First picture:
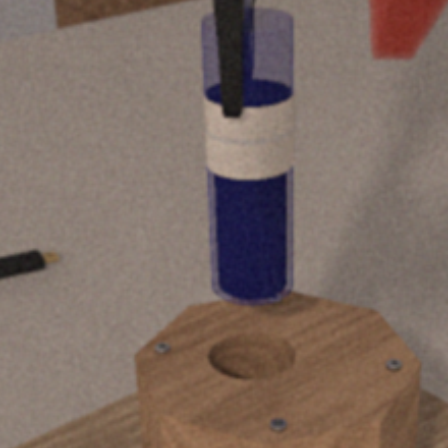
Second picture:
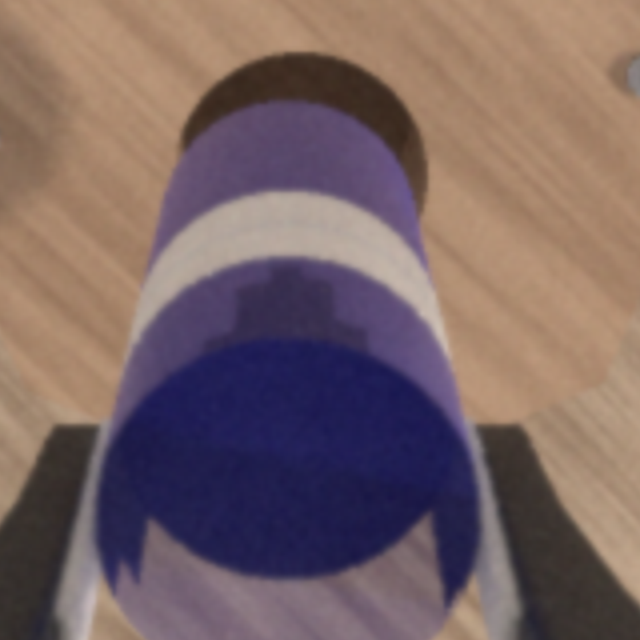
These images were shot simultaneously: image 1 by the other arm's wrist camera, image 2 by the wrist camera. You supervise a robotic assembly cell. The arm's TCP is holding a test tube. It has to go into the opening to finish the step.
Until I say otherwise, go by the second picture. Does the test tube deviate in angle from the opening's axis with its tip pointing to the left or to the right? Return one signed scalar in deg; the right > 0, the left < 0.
0
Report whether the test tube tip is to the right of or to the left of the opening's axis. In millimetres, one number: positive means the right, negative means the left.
-1
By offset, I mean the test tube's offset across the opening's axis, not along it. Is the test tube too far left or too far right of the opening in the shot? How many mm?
Left, 1 mm
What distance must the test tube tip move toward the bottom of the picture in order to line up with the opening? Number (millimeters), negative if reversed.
0
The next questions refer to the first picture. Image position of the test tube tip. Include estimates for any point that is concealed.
(252, 287)
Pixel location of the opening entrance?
(251, 355)
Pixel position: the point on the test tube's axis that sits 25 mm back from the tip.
(251, 206)
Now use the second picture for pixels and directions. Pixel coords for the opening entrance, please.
(300, 177)
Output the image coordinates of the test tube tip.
(287, 223)
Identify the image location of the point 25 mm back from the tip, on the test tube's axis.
(287, 296)
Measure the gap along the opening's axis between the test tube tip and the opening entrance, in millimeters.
22 mm
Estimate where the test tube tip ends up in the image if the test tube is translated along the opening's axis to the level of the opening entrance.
(287, 173)
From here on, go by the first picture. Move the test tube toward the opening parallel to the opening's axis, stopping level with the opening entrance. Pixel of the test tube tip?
(254, 353)
